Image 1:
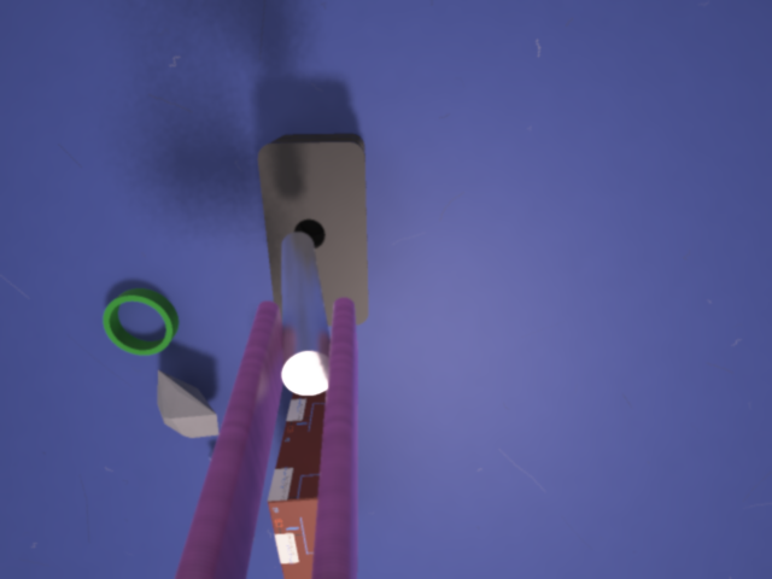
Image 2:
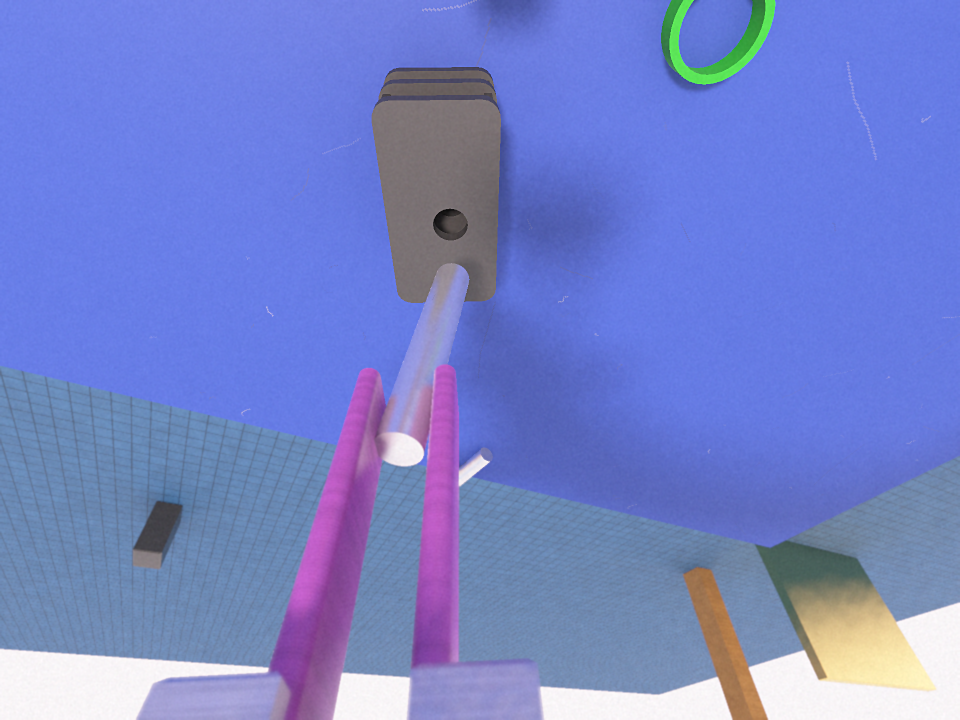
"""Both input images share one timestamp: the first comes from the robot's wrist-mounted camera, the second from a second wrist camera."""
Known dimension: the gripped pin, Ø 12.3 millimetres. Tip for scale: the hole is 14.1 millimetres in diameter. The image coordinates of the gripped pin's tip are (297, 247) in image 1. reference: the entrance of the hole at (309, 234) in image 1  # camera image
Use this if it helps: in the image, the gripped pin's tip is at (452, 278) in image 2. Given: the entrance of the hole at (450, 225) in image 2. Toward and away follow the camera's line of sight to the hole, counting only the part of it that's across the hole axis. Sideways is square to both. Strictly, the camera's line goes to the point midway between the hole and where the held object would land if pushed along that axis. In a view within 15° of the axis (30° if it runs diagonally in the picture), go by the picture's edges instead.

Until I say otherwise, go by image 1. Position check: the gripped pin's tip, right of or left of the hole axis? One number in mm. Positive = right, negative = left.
-2.5
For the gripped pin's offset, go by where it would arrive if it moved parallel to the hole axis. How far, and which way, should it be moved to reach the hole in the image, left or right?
2.5 mm right
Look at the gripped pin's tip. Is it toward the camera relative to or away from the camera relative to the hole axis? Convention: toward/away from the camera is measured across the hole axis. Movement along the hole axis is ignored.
Toward
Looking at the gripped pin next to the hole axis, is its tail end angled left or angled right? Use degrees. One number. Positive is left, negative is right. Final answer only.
-10
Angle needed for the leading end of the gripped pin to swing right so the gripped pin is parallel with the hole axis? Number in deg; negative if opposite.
10
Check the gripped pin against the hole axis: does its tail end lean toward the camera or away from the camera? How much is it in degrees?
0 deg
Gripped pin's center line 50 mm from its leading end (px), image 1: (303, 311)
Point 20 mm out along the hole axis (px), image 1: (304, 248)
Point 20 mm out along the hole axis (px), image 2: (450, 251)
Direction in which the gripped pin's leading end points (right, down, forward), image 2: [0.12, -0.64, 0.76]
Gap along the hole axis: 31.5 mm
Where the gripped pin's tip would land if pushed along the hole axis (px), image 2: (452, 234)
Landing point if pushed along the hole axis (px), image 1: (307, 225)
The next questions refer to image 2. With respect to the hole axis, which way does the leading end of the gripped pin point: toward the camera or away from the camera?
Away
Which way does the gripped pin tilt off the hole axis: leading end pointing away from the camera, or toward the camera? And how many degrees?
Away, 4 deg
